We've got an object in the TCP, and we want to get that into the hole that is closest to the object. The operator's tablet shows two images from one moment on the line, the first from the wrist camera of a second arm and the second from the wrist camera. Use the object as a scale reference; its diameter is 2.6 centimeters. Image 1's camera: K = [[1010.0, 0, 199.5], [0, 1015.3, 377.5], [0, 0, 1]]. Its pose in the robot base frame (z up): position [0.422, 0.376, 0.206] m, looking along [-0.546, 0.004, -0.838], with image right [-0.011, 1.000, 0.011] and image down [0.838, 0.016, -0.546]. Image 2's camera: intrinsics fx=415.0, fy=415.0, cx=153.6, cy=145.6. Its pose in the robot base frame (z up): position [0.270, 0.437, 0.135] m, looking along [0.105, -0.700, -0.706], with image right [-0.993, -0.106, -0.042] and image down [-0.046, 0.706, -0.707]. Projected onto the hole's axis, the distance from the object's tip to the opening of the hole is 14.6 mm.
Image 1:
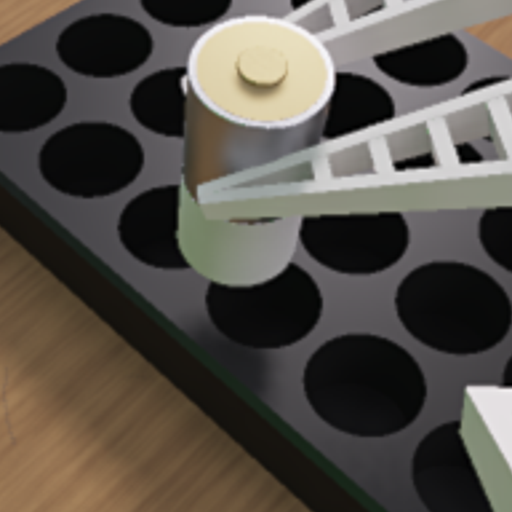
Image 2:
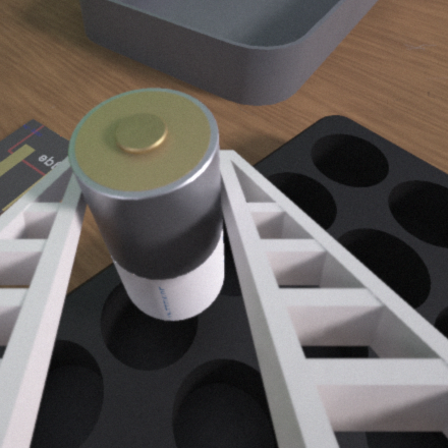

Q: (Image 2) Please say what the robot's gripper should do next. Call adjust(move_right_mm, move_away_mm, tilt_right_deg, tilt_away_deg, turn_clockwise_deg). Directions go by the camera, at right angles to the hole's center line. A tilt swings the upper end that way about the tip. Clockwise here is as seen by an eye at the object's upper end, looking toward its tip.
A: adjust(-7.3, -5.7, 6, 2, 0)
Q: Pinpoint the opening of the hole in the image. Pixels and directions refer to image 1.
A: [264, 300]
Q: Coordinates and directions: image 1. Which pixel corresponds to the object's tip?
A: [236, 236]
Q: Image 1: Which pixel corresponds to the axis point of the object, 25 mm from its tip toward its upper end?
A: [247, 162]
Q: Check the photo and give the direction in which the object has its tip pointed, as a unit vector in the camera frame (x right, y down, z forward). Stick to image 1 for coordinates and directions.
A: [-0.06, 0.46, 0.89]
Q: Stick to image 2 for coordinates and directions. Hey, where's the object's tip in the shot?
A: [173, 269]
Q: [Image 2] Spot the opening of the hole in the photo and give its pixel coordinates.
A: [149, 317]
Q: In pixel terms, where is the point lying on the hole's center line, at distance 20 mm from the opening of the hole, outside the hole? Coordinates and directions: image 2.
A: [144, 282]
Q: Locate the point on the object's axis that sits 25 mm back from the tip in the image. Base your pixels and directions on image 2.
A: [160, 216]
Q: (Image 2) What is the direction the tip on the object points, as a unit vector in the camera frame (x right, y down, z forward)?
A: [0.14, 0.67, 0.72]
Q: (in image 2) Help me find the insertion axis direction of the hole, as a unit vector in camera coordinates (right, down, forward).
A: [0.04, 0.71, 0.71]
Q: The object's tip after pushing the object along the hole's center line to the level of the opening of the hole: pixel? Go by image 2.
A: [173, 295]
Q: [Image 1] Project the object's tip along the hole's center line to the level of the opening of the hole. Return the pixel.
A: [234, 278]
